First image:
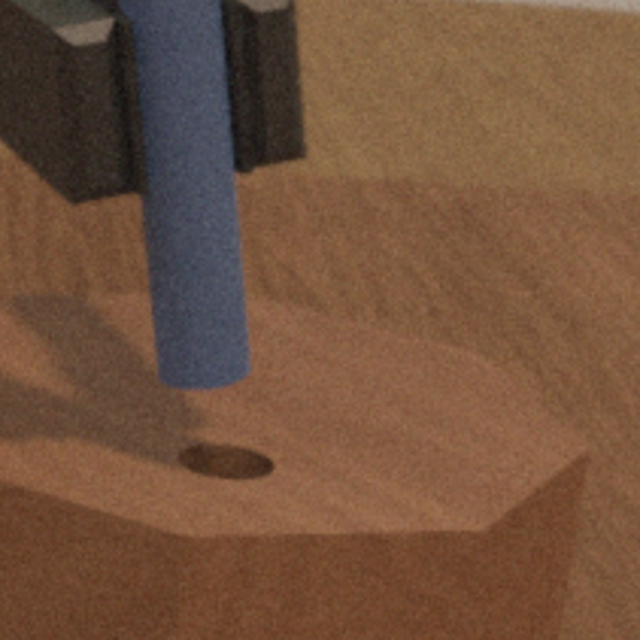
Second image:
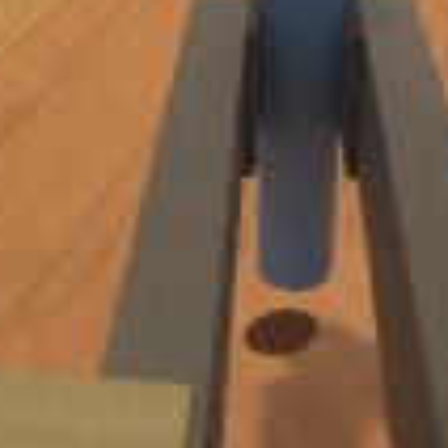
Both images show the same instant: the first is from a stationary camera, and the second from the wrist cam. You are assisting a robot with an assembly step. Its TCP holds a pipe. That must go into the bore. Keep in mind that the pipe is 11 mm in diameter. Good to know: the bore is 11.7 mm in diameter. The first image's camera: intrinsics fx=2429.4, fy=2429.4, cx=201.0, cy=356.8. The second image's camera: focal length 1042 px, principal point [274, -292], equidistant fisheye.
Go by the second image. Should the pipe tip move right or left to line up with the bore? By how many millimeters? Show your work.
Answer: Tip at [294, 269], bore at [281, 331]
Gap along the axis ≈ 11.6 mm
Pushed straight in, it lands at [307, 328]
Its miss has a component of 26.3 px right
Scale that way ≈ 6.68 px/mm
Offset = 26.3 / 6.68 = 3.9 mm
Answer: 3.9 mm left
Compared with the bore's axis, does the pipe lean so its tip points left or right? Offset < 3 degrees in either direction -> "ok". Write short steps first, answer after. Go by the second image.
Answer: Tip at [294, 269]
30 mm back along its center line: [300, 90]
If it were straight, that would be at [256, 93]
The difference has a component of 43.7 px right
At about 7.43 px/mm, that's 43.7 / 7.43 = 5.9 mm
Its tail end leans asin(5.9 / 30) = 11° that way, so its tip points left
Answer: left
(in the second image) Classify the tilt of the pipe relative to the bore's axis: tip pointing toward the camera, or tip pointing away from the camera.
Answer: away
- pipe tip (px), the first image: [204, 371]
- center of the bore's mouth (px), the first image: [225, 461]
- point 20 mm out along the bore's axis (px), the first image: [243, 303]
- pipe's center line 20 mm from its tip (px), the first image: [189, 211]
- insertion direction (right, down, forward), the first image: [-0.10, 0.94, 0.32]
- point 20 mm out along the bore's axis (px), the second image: [256, 227]
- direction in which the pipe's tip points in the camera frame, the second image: [-0.02, 1.00, 0.08]
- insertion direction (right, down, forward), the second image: [0.18, 0.98, 0.07]
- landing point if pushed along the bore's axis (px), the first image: [194, 463]
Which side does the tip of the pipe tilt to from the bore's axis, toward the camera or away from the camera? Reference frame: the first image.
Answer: away
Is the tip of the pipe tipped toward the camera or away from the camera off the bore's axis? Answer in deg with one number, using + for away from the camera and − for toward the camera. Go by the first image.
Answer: 4
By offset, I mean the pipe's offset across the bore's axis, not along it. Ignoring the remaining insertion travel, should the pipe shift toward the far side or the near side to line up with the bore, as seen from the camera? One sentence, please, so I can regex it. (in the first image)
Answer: It should shift toward the far side.
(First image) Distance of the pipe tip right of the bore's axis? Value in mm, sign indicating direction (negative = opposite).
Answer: -3.7
